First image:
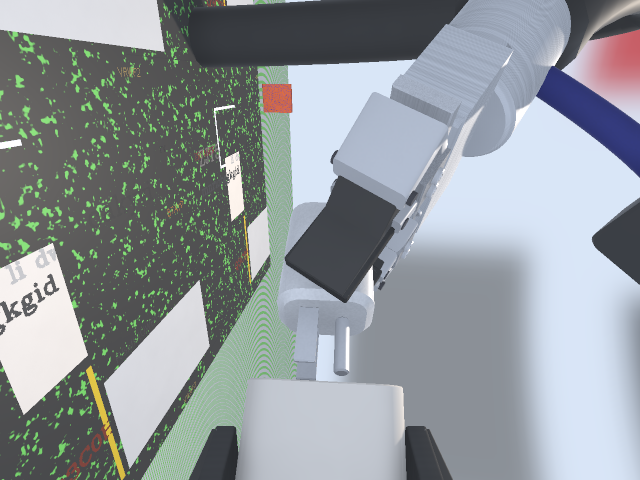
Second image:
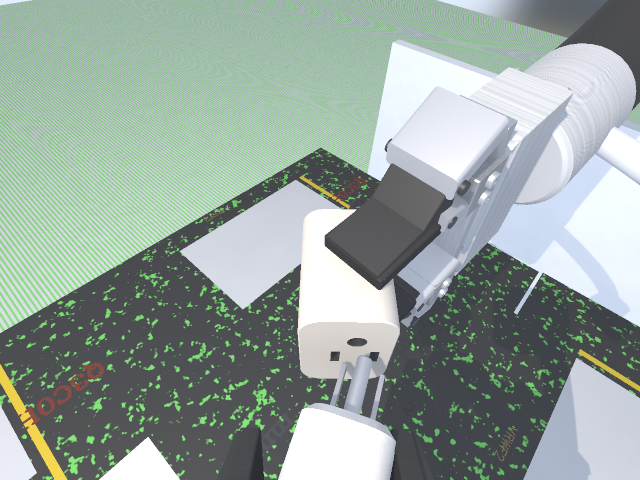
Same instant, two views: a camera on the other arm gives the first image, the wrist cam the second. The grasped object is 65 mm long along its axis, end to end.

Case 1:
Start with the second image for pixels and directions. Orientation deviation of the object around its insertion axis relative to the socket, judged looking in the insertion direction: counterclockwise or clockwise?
counterclockwise
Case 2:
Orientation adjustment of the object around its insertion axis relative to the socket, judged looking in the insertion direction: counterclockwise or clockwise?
clockwise
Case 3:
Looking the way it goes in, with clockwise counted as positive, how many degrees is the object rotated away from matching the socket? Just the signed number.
-2
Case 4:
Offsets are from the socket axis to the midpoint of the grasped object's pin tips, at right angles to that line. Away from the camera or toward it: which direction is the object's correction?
Toward the camera.
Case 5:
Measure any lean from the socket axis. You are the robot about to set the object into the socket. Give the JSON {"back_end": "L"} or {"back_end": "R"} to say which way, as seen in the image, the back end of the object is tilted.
{"back_end": "L"}
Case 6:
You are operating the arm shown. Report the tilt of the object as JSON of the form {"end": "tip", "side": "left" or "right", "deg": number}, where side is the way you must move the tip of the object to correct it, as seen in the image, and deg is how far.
{"end": "tip", "side": "left", "deg": 18}
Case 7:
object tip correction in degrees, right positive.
-18
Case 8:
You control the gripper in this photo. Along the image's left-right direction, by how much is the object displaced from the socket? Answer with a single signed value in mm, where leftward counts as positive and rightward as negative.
-2.4 mm
